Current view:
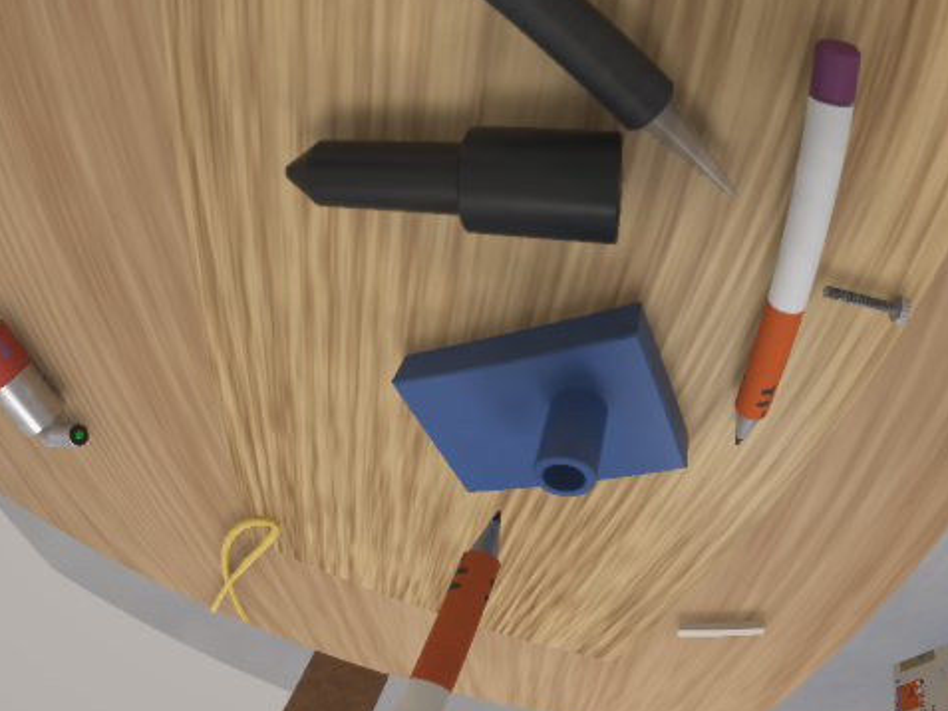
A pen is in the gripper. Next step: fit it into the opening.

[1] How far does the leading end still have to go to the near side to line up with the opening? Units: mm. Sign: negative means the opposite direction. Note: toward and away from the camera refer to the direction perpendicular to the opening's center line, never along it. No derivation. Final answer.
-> 20.2
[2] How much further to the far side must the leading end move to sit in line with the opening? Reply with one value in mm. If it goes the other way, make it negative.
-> -20.2
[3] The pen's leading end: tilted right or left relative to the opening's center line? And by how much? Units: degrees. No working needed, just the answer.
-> right, 1 deg
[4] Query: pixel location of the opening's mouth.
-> (563, 478)
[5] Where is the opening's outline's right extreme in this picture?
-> (585, 483)
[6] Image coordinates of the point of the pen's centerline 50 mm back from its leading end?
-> (434, 675)
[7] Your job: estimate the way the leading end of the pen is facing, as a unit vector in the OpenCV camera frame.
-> [0.40, -0.50, 0.77]
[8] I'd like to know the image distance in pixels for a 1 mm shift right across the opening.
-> 4.0
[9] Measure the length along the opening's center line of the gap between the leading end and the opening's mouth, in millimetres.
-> 1.2 mm
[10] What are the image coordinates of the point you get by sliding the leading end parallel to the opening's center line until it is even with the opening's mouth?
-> (500, 508)
